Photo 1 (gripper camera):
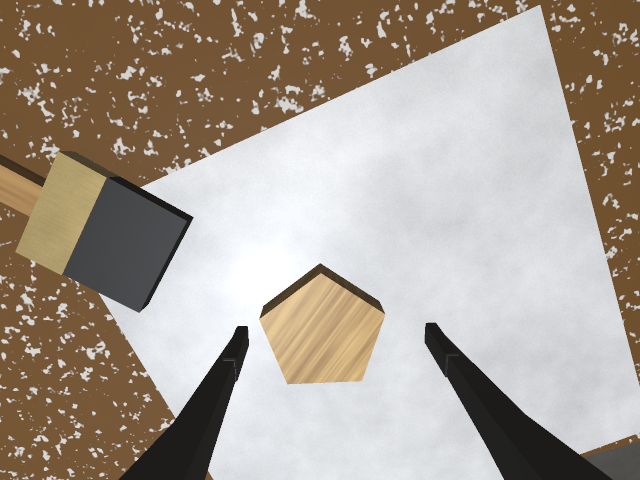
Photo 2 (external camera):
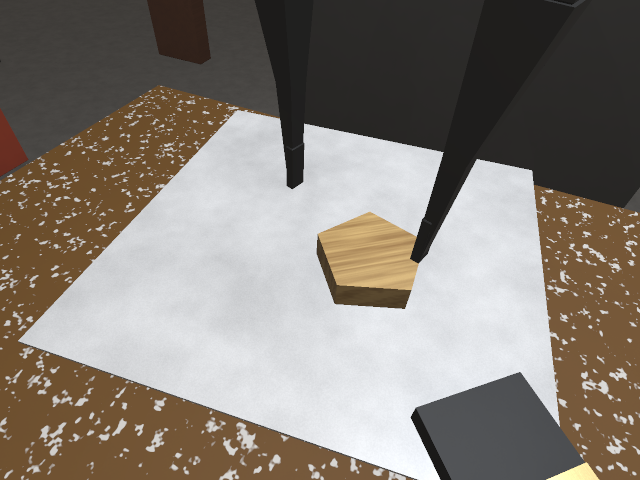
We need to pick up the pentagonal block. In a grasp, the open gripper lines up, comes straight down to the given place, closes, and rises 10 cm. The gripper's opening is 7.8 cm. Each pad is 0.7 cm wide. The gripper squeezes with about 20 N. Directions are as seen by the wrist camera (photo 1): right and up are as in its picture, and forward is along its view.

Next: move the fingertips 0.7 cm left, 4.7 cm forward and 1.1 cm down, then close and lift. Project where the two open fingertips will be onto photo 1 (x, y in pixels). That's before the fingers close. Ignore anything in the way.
(251, 333) and (388, 330)

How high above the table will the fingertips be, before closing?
1.4 cm

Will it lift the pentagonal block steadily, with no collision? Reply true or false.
true

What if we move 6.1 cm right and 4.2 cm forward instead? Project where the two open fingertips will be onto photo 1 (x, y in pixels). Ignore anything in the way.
(372, 316) and (511, 313)

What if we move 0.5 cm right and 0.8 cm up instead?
(259, 318) and (435, 315)

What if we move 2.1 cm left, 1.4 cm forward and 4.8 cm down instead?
(210, 428) and (372, 424)

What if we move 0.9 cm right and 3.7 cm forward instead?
(278, 318) and (421, 315)
